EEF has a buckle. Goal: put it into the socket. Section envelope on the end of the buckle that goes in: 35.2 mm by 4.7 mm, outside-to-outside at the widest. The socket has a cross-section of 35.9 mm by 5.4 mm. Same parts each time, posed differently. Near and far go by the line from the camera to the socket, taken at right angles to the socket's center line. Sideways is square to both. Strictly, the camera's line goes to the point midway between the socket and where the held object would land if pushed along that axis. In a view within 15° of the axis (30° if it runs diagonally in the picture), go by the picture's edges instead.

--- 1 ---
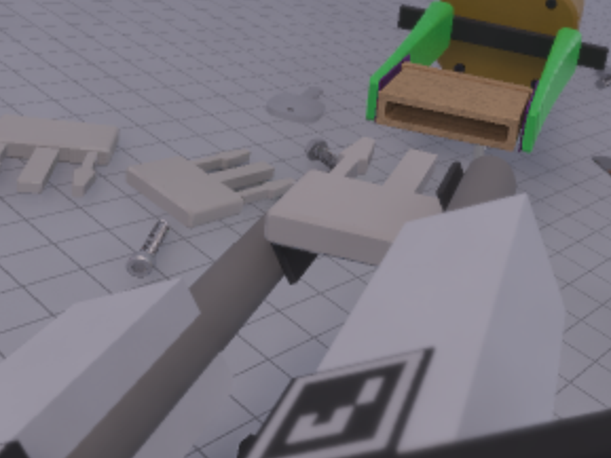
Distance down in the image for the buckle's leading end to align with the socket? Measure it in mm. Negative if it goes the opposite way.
-0.2
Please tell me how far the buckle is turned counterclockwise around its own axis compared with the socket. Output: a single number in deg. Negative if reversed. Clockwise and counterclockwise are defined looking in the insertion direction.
-1.9
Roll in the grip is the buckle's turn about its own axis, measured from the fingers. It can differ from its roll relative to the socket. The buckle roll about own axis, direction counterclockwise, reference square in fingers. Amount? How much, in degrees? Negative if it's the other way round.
-29.1
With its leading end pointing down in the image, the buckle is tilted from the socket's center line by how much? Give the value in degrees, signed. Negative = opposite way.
0.0
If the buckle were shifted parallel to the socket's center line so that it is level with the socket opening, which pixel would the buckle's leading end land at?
x=447, y=122

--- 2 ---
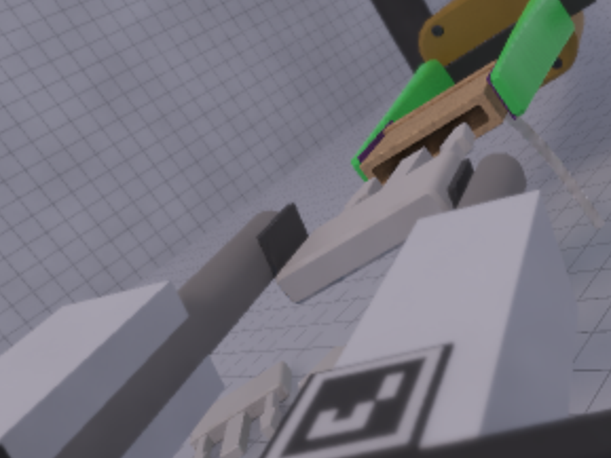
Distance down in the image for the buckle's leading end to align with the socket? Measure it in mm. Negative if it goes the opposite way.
0.0
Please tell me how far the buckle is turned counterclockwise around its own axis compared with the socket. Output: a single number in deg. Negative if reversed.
0.0
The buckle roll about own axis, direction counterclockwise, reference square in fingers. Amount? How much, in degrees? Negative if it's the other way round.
16.3
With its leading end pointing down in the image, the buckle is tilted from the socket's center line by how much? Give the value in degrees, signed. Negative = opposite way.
0.1
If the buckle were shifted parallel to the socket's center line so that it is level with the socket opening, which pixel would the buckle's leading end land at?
x=429, y=145

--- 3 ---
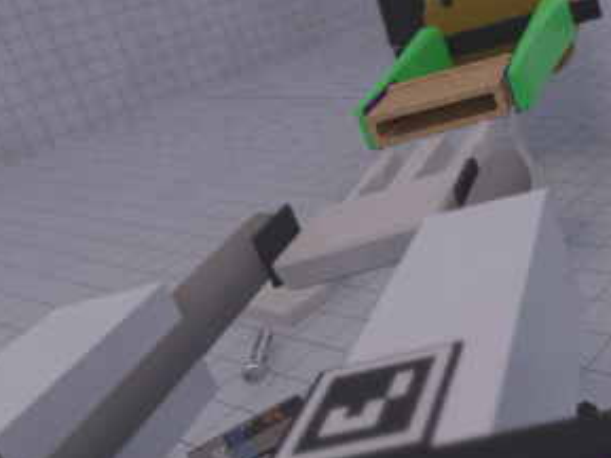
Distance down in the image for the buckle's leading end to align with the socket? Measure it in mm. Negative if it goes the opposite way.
1.6
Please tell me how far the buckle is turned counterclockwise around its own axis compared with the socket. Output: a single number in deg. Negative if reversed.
6.3
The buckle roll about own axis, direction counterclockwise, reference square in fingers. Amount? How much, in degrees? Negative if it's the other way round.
6.8
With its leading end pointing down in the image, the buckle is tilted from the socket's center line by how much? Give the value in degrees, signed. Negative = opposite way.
-8.1
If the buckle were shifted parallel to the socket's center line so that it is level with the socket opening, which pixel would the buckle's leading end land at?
x=460, y=111

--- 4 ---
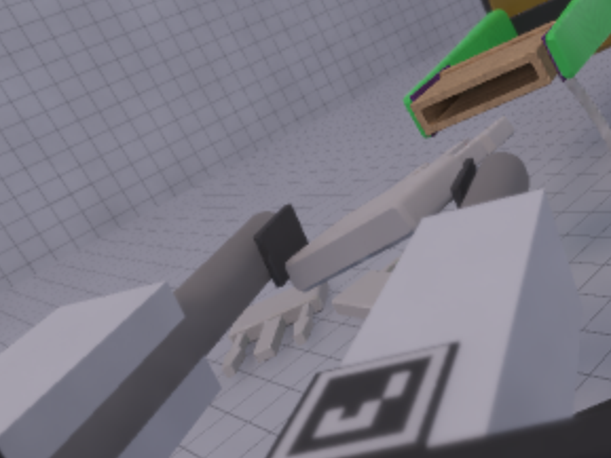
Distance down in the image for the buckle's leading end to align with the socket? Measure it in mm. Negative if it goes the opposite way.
-6.4
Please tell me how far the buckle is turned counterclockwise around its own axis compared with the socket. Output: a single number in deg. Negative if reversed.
9.1
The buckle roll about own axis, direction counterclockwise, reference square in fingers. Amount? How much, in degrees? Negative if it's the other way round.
19.1
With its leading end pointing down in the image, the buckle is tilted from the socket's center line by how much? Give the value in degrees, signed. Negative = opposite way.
-3.5
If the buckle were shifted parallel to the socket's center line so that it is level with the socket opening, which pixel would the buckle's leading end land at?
x=492, y=117

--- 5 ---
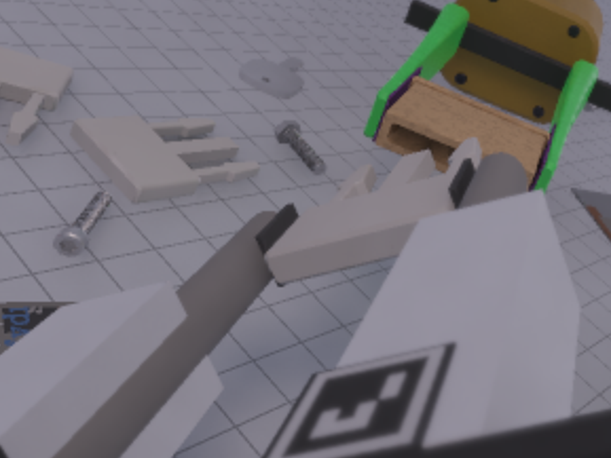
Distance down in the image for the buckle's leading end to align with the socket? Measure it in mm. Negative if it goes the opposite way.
0.7
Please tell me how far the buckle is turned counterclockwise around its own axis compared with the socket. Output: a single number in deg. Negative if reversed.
39.3
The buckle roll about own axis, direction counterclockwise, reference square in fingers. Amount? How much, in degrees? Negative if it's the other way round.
0.0
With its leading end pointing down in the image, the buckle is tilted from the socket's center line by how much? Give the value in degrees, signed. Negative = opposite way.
-0.4
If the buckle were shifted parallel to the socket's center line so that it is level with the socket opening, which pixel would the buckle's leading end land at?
x=423, y=155

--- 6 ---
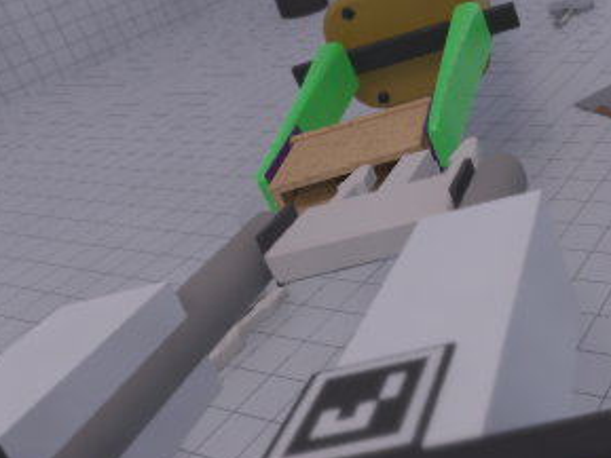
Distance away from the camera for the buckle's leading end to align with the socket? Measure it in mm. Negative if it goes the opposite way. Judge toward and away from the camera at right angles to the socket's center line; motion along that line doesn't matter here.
13.0
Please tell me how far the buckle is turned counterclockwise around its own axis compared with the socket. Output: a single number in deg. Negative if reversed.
0.0
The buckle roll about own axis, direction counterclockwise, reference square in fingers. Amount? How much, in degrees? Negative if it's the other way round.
0.0
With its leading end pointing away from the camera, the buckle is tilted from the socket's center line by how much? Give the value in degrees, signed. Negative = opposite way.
1.9
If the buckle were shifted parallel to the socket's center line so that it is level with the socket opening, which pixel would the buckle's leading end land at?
x=420, y=156

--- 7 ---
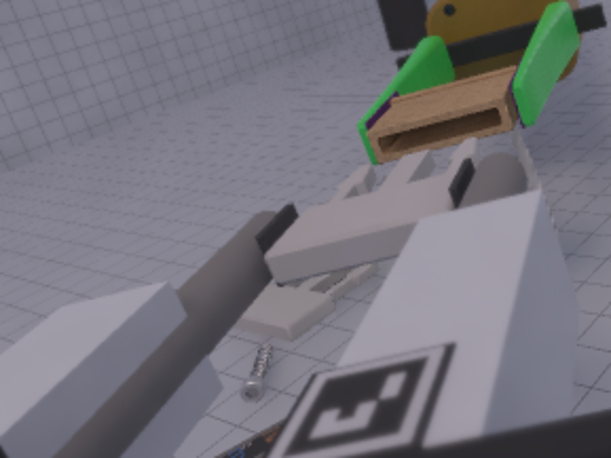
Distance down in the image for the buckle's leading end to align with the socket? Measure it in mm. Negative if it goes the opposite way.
0.0
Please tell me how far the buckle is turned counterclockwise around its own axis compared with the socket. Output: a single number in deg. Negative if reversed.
0.0
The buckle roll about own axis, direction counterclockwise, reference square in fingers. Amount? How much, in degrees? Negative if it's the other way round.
0.0
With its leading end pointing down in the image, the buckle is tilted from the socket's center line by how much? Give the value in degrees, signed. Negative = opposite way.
0.0
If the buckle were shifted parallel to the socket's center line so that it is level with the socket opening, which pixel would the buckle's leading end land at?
x=439, y=131
